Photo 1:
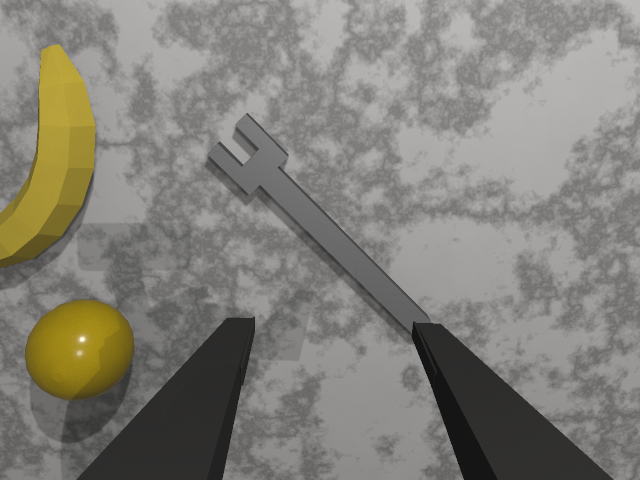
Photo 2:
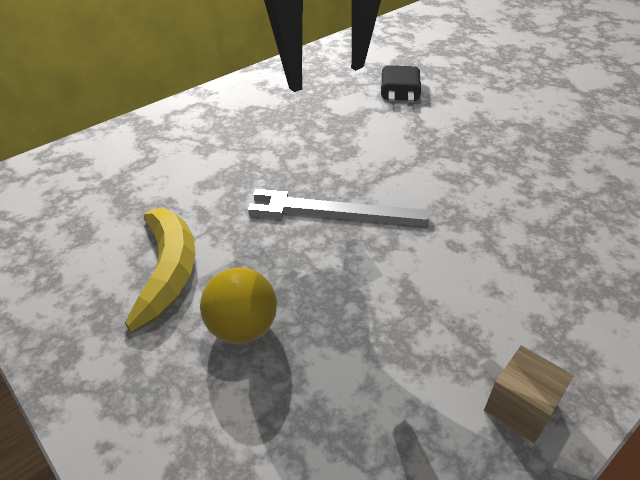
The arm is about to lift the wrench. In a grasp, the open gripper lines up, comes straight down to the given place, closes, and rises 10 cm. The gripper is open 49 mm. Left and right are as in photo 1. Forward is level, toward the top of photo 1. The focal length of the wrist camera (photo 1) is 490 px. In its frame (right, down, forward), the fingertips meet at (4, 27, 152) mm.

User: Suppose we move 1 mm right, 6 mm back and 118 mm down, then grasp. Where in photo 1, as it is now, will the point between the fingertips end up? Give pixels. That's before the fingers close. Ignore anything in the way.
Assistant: (325, 232)

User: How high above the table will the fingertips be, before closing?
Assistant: 12 mm

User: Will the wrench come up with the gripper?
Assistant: No

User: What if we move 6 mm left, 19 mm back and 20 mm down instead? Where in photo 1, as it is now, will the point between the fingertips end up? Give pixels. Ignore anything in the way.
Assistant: (313, 348)

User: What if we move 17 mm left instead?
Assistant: (278, 327)

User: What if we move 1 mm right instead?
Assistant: (336, 326)
